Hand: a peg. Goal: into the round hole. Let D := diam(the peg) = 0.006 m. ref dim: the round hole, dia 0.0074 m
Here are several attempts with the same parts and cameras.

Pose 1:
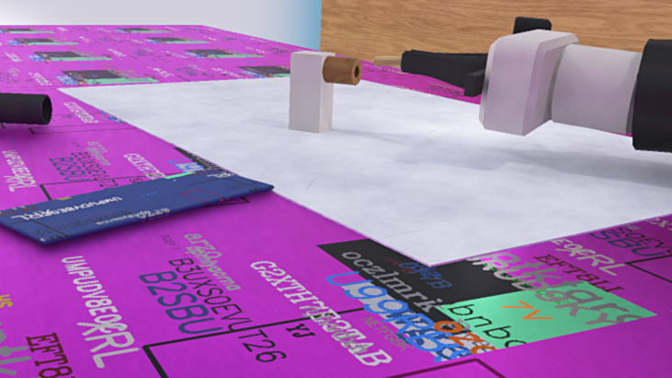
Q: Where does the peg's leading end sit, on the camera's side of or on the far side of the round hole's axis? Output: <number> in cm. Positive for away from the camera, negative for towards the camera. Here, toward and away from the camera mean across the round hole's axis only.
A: +0.21
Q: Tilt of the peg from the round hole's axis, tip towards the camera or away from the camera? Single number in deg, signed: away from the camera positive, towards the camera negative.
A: -1

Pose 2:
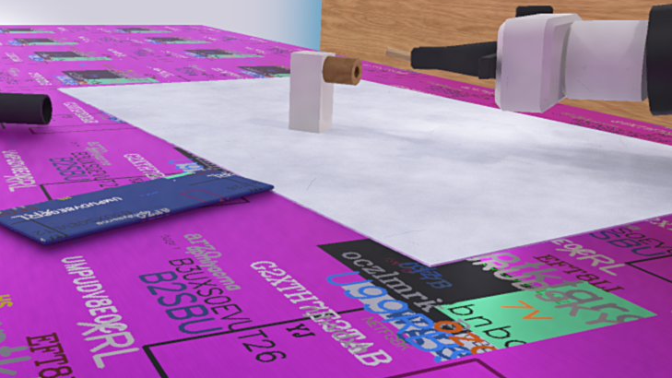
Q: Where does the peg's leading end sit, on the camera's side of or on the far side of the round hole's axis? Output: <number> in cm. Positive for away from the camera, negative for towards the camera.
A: +1.86
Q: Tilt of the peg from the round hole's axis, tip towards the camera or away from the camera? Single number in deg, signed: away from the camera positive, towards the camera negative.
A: +5

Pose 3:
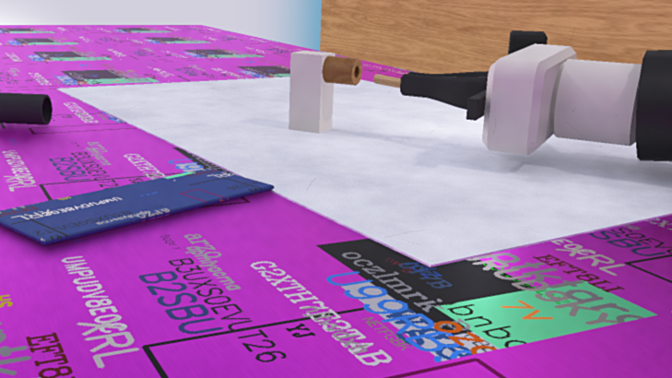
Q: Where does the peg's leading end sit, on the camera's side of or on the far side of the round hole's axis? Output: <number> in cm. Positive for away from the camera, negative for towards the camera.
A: +0.34
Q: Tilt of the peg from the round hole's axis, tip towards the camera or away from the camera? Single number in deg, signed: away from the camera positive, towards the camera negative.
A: +2

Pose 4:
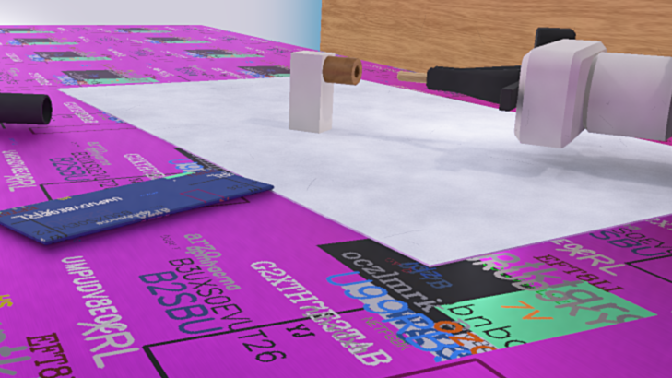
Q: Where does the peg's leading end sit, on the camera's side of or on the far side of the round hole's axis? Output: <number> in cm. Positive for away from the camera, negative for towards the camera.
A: 0.00
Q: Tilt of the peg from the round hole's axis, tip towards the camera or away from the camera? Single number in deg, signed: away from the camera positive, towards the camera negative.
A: 0

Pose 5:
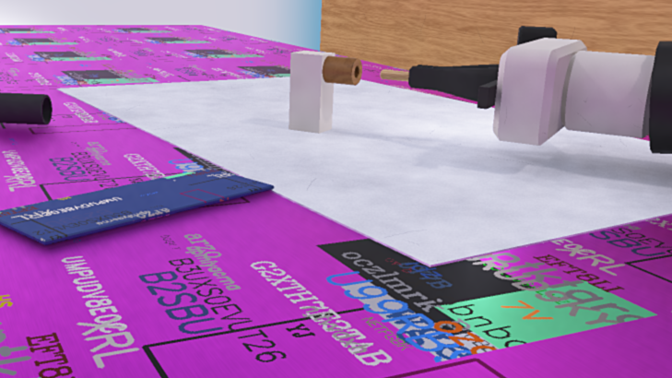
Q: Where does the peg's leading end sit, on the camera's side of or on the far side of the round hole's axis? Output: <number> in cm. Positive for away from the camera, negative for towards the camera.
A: -0.01
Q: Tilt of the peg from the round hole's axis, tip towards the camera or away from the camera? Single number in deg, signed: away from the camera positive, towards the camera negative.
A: 0

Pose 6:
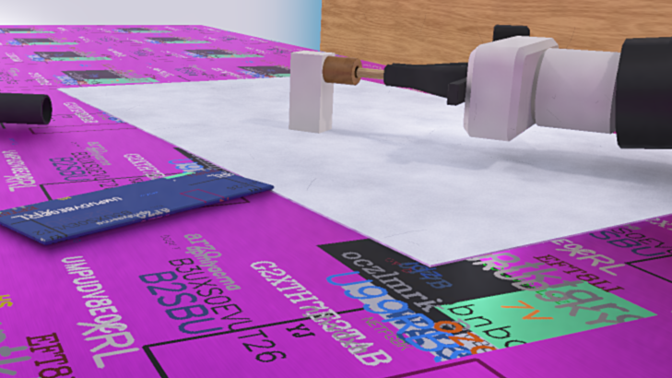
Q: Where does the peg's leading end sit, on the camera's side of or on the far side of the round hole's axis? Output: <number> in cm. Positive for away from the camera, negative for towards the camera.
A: +0.03
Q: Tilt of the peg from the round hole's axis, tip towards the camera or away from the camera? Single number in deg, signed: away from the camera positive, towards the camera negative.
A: 0

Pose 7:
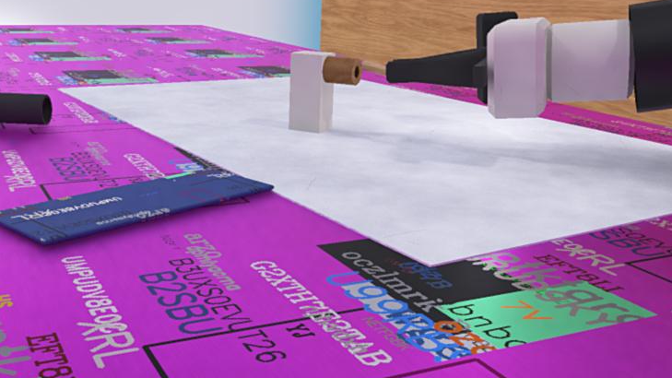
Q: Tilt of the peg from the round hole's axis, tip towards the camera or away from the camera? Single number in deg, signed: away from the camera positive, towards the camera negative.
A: +9
